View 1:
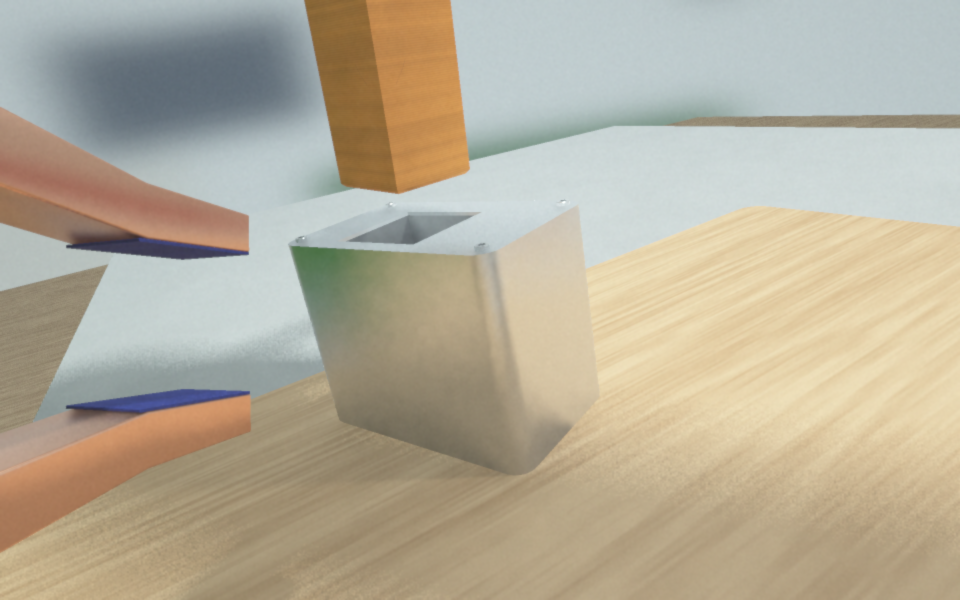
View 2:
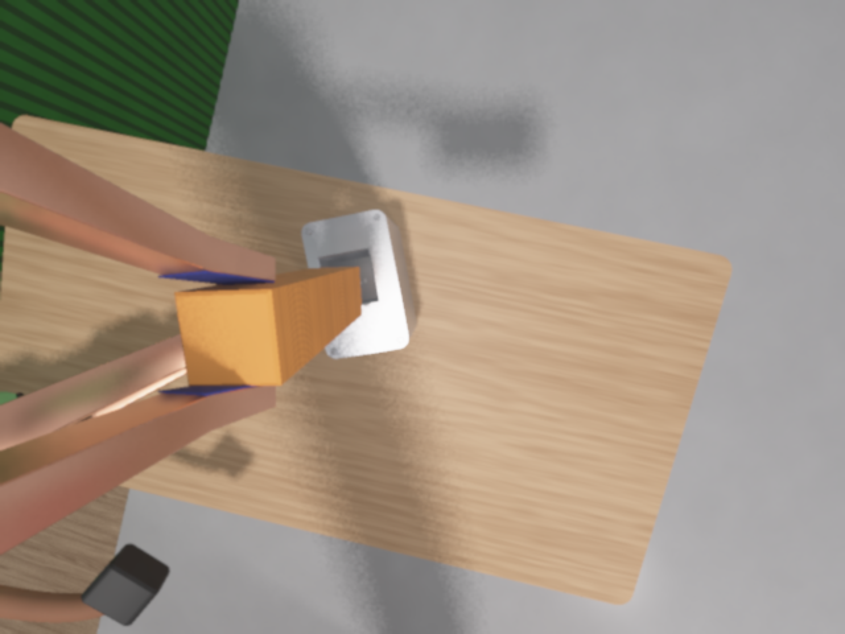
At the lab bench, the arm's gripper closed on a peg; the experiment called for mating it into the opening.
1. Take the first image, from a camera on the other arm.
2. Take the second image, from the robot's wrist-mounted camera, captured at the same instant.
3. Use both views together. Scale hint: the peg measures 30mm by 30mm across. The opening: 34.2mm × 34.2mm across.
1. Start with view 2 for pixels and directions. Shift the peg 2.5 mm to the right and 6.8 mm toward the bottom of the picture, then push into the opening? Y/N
No. That move goes the wrong way. Tilt the peg's back end 4.0° toward the top of the picture, pivoting on its leading end. Twist it 8.5° anticlockwise, as seen from its back end. Move the peg 2.5 mm to the right and 6.8 mm toward the top of the picture. Then slide it straight in.
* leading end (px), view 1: [405, 180]
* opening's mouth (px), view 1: [410, 226]
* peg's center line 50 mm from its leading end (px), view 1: [379, 11]
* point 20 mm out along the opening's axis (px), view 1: [397, 168]
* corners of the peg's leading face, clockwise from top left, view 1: [346, 186], [411, 168], [465, 173], [398, 194]
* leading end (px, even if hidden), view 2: [337, 291]
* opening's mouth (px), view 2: [348, 279]
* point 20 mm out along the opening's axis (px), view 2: [339, 280]
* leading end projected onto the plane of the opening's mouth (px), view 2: [344, 290]
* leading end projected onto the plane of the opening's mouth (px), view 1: [416, 229]
